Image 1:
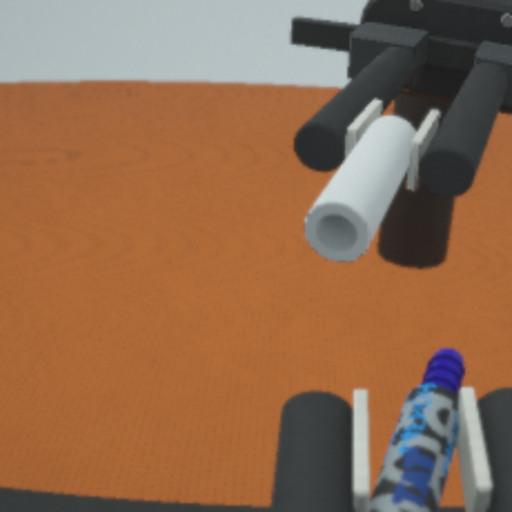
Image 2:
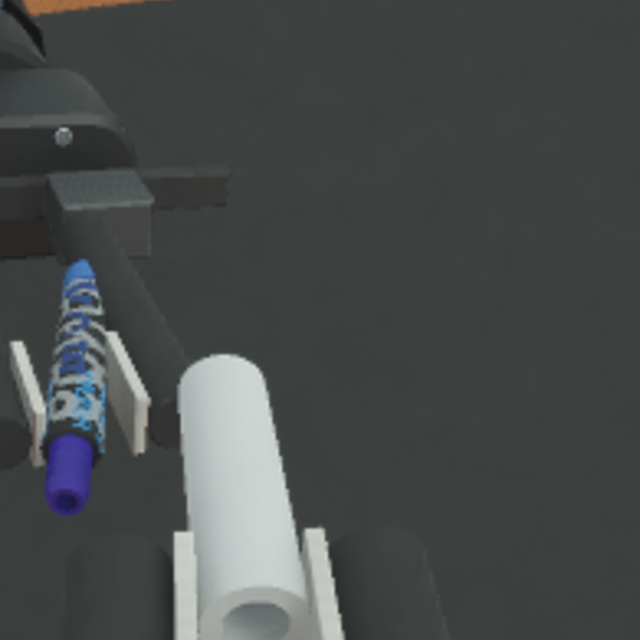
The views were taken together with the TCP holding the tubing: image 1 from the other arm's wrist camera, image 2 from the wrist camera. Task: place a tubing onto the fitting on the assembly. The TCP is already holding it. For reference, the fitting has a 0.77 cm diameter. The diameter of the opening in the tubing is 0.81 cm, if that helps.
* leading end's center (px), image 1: (336, 233)
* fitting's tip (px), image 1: (448, 359)
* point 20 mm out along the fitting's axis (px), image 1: (465, 303)
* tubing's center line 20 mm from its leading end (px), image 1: (363, 187)
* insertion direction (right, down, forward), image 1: [-0.27, 0.53, -0.80]
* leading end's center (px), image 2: (221, 390)
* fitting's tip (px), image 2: (65, 502)
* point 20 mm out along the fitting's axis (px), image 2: (57, 589)
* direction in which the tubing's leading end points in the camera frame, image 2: [-0.07, -0.54, 0.84]
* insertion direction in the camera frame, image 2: [-0.04, -0.54, 0.84]
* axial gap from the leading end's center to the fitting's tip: 1.1 mm
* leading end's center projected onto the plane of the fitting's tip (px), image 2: (221, 386)
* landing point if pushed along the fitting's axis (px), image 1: (334, 236)
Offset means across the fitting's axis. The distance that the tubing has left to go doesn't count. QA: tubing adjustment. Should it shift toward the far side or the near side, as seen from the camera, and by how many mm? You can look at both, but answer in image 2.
Far side, 23.7 mm
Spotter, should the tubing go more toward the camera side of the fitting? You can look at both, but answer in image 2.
No
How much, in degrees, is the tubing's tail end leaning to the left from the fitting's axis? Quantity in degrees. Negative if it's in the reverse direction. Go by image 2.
-1.5
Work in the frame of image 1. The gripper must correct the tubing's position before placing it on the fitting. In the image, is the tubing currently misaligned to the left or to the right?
To the left
